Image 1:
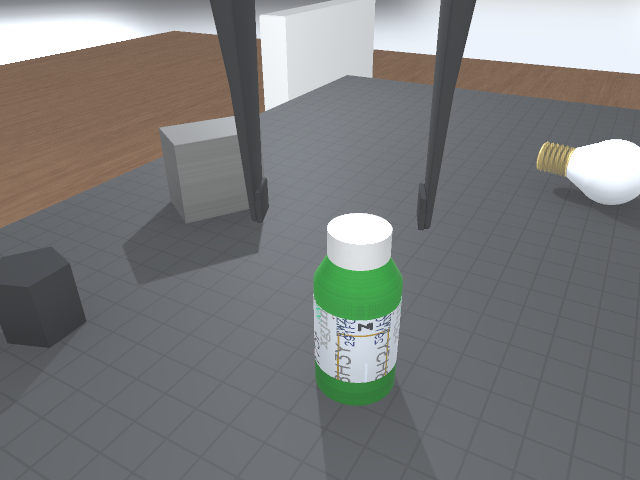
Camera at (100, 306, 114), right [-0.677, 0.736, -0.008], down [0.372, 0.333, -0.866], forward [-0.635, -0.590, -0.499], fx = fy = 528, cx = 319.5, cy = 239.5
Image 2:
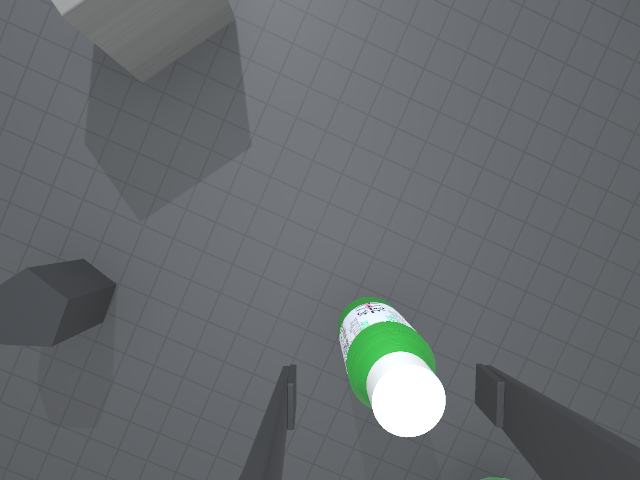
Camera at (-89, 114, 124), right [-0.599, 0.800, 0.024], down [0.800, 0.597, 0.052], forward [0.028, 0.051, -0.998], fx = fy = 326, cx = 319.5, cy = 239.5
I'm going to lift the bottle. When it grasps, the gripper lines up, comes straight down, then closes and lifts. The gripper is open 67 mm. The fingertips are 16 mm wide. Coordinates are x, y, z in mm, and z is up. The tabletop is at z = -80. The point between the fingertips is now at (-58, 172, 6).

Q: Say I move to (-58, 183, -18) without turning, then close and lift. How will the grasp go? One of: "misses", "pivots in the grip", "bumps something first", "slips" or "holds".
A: holds

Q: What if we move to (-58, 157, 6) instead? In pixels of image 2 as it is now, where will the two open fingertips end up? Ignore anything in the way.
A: (263, 360) and (443, 360)

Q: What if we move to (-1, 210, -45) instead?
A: (293, 459) and (417, 458)

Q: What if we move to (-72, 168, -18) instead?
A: (310, 325) and (459, 325)

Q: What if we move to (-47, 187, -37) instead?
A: (311, 374) and (442, 373)

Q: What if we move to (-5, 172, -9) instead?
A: (224, 464) and (381, 462)

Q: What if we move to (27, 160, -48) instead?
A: (189, 444) and (312, 443)
